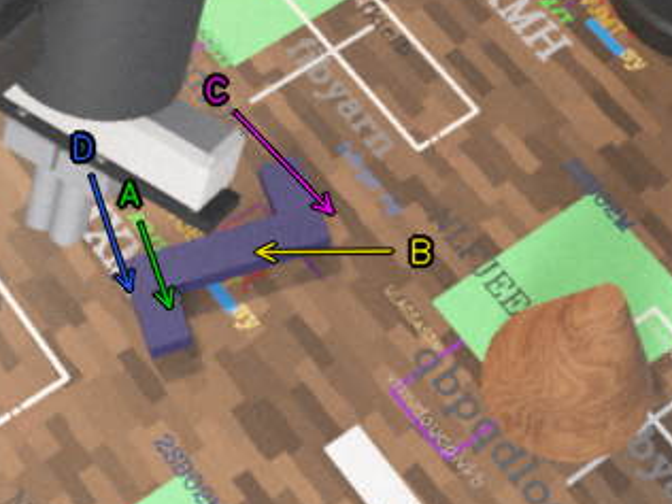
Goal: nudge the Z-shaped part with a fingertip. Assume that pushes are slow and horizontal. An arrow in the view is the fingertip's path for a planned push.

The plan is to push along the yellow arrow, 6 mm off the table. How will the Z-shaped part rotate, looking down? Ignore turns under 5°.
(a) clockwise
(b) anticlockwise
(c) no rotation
b
